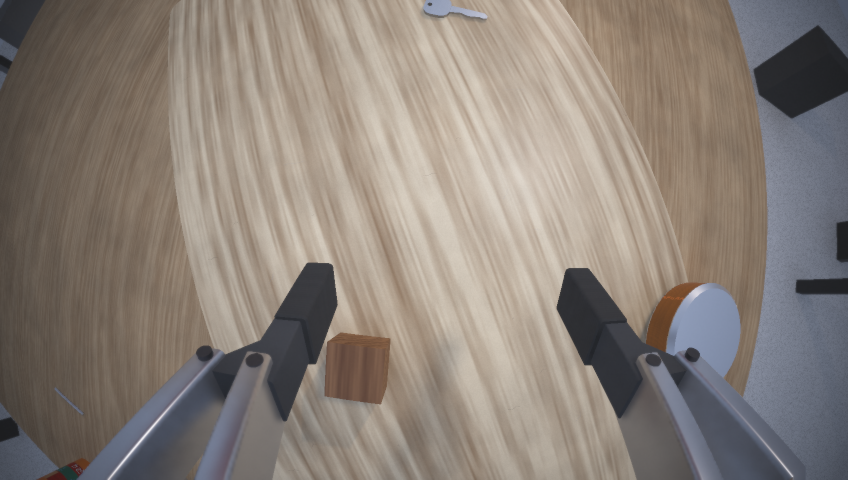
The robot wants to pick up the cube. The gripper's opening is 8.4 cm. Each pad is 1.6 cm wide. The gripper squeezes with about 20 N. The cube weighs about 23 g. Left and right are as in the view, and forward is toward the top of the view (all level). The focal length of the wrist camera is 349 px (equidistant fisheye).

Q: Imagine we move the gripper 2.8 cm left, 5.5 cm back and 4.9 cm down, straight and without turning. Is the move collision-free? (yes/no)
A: yes

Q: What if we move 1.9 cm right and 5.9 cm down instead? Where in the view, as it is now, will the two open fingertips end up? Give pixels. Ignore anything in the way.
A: (398, 282) and (552, 284)

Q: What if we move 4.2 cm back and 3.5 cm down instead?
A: (355, 370) and (530, 372)

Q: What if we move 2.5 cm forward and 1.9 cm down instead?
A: (347, 224) and (542, 229)

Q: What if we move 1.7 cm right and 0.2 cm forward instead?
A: (380, 280) and (598, 282)

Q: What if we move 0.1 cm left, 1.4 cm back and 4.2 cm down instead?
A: (355, 310) and (526, 313)

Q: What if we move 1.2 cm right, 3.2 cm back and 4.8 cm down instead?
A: (383, 344) and (546, 344)

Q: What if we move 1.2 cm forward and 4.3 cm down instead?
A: (357, 257) and (527, 261)
